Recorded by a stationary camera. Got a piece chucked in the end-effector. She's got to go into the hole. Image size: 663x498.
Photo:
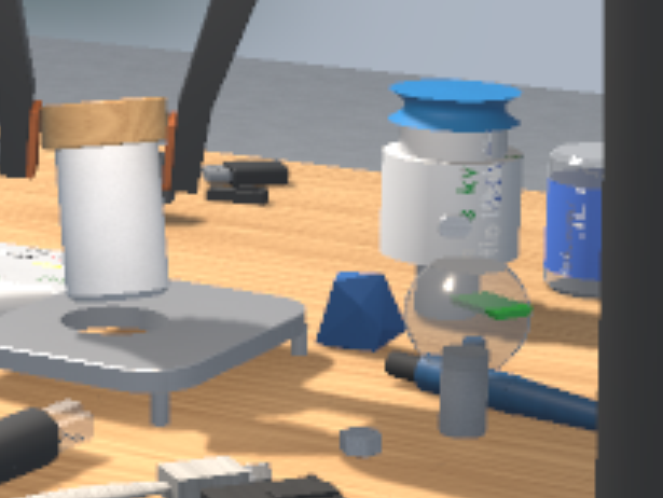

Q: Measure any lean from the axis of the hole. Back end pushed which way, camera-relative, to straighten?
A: Toward the camera.
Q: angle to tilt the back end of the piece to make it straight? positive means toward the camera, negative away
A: +10°
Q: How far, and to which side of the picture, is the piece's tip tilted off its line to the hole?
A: 6° to the right
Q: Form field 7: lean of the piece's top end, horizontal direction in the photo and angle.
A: Left, 6°
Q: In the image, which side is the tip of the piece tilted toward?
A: Right
